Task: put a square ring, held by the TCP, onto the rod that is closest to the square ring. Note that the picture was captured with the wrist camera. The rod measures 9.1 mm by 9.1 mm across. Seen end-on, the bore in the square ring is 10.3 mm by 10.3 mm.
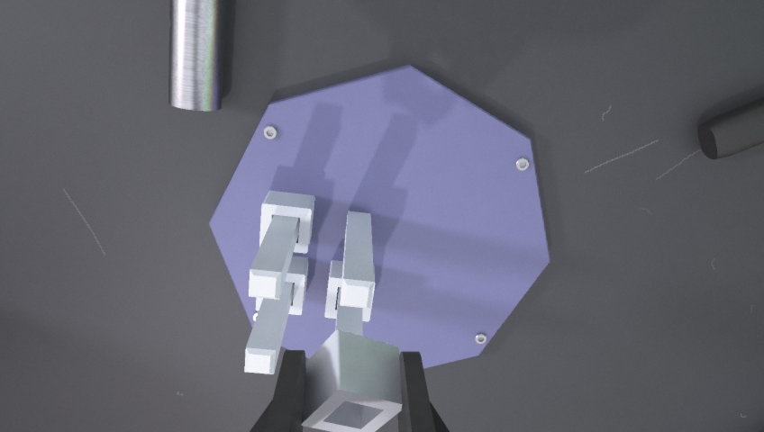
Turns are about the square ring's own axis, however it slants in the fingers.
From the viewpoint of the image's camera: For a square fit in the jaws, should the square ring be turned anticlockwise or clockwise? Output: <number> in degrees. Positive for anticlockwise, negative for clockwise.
30
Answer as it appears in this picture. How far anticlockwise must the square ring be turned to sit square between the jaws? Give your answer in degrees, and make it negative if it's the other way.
30
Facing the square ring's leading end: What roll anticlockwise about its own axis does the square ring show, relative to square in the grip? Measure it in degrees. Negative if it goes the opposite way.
30
